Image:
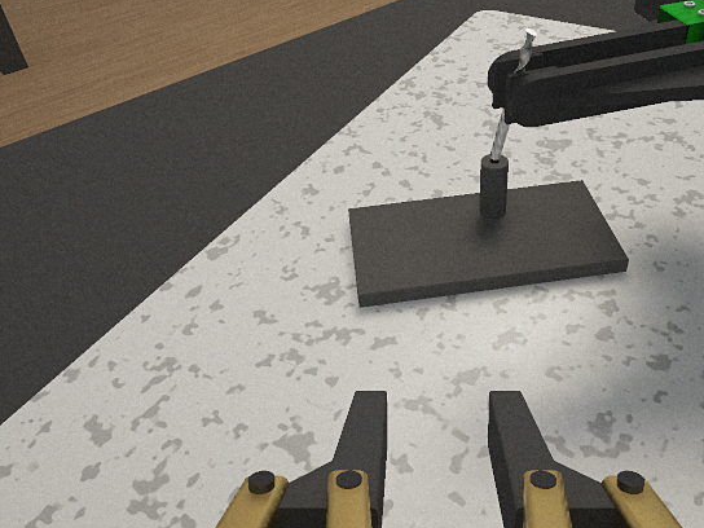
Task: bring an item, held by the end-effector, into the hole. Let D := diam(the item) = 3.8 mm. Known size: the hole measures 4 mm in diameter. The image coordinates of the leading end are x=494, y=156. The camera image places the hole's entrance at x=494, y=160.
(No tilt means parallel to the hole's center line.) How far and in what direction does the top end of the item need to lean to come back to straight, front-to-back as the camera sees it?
19° away from the camera
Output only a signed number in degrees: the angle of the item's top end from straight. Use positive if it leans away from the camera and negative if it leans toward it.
-19
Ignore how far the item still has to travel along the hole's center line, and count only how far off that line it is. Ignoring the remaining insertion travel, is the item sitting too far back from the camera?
No.
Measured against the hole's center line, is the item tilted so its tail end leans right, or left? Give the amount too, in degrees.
8° right
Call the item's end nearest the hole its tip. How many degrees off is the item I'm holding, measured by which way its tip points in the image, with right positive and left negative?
-8°
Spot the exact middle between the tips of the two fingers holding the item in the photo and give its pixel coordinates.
x=499, y=92
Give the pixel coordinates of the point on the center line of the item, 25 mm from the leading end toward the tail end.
x=508, y=110
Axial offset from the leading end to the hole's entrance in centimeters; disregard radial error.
2.75 cm
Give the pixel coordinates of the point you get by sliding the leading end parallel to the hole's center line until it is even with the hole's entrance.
x=492, y=216
